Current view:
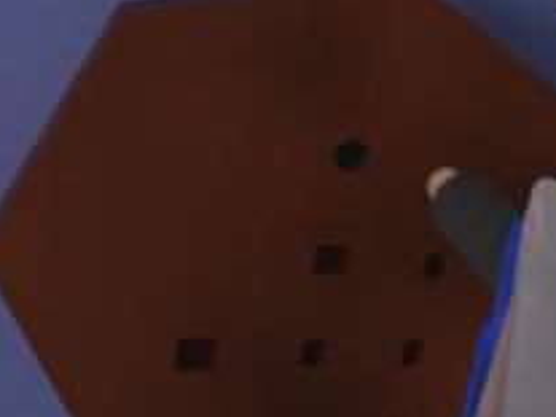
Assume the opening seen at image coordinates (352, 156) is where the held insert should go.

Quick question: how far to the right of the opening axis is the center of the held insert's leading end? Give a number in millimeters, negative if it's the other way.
11
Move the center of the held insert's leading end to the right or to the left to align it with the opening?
Left
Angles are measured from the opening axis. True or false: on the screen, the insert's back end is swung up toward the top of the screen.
False
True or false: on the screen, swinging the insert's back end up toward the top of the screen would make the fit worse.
False
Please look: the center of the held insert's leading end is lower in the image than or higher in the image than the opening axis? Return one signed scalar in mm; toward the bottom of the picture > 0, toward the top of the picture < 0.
-7
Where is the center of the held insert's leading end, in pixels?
[444, 183]
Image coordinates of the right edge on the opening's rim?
[369, 153]
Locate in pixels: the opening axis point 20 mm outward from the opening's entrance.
[374, 187]
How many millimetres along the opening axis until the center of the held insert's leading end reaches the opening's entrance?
39 mm
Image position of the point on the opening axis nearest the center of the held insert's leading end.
[399, 222]
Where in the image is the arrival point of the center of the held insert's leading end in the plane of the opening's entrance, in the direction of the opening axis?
[390, 123]
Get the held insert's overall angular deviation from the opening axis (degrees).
3°
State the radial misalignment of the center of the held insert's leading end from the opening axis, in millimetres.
13 mm
